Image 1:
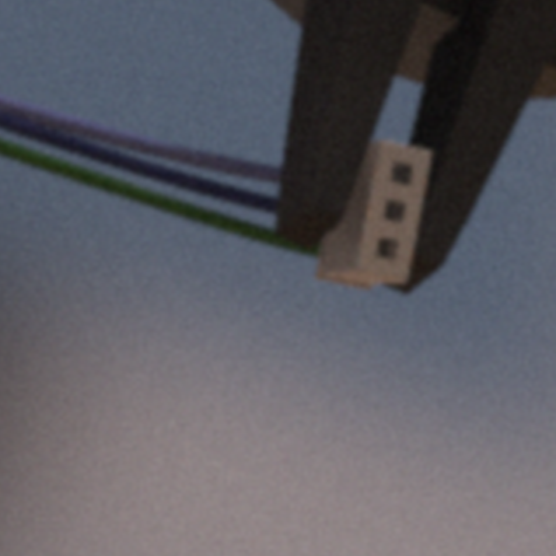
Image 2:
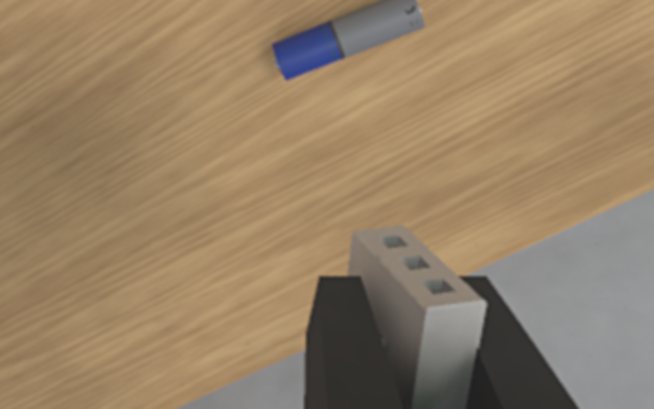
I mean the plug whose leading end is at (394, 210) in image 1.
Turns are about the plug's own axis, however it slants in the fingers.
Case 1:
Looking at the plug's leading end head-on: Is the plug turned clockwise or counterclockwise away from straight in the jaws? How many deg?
counterclockwise, 12.3 deg
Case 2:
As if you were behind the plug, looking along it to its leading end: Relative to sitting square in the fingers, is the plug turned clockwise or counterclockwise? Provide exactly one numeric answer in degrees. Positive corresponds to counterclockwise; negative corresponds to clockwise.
-12.3
